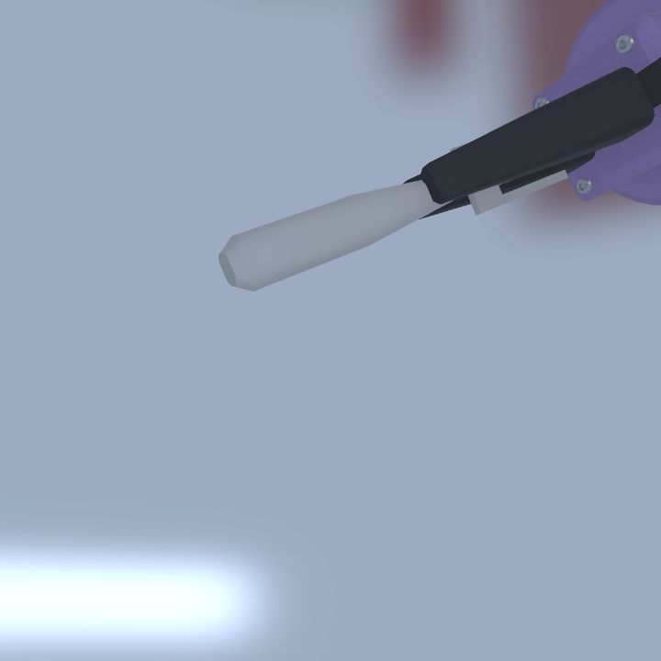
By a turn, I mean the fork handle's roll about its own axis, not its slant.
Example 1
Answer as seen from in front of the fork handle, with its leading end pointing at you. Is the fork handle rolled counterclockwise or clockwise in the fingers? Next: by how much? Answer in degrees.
clockwise, 6 degrees
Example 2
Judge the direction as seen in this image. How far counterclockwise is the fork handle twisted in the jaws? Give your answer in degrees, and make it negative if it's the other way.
-6
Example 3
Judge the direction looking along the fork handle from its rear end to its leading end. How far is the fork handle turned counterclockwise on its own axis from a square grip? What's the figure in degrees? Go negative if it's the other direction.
6
